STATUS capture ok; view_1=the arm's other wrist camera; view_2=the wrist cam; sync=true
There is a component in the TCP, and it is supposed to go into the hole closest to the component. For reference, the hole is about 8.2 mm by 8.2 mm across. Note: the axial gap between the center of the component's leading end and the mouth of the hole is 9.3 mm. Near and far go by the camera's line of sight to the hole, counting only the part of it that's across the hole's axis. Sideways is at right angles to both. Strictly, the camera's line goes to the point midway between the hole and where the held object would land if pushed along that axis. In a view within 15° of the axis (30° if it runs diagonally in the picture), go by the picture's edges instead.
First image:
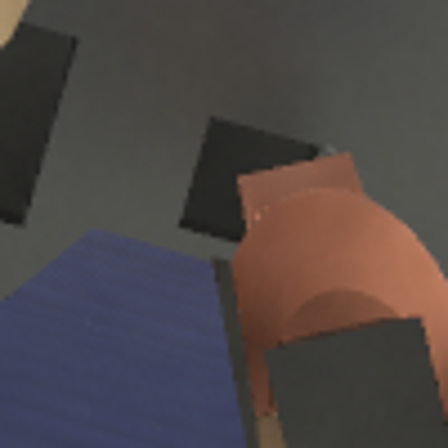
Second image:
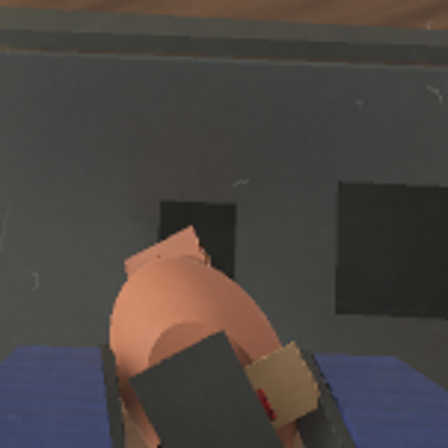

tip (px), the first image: (305, 219)
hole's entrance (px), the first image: (249, 187)
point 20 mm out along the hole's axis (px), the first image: (291, 286)
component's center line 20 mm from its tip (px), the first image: (332, 317)
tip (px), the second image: (175, 276)
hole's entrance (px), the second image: (197, 240)
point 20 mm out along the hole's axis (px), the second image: (199, 292)
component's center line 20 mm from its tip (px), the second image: (193, 339)
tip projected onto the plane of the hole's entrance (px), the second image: (176, 252)
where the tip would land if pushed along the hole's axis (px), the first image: (285, 176)
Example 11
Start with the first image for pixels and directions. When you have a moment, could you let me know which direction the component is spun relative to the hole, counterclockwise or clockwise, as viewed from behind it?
Counterclockwise
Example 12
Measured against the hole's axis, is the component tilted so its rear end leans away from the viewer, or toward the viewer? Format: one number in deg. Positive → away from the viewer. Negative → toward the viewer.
-4
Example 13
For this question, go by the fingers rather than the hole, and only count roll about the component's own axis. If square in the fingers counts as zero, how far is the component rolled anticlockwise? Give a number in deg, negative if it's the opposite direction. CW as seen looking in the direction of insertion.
+29
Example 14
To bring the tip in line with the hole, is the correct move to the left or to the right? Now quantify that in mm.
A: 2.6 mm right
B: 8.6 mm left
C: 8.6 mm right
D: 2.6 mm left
D
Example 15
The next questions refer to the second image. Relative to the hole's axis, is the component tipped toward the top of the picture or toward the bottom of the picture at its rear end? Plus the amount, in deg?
1 deg down
